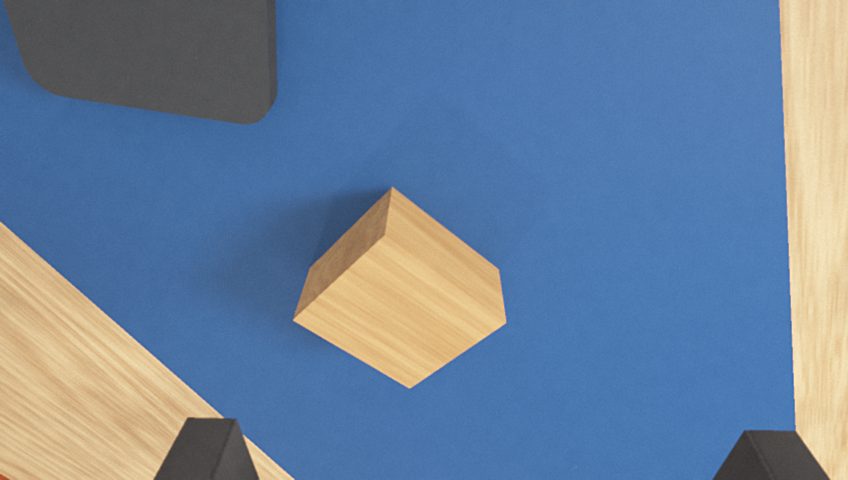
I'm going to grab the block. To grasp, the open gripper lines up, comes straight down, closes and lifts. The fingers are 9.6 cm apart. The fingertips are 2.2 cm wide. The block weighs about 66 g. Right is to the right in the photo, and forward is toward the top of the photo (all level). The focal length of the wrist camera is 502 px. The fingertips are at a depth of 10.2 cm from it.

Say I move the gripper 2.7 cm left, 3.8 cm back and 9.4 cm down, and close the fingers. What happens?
It's held firmly, and lifts cleanly.

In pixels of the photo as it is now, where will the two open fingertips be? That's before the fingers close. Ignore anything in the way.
(275, 283) and (514, 286)

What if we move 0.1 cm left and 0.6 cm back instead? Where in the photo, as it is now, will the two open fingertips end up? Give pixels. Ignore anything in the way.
(248, 466) and (705, 478)

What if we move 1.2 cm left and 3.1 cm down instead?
(238, 336) and (617, 343)

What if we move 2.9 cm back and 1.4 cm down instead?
(288, 459) and (658, 468)

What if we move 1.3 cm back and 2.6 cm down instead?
(290, 384) and (658, 392)

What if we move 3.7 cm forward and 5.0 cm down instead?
(281, 172) and (682, 175)

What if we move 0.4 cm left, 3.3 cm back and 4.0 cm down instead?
(298, 389) and (613, 396)
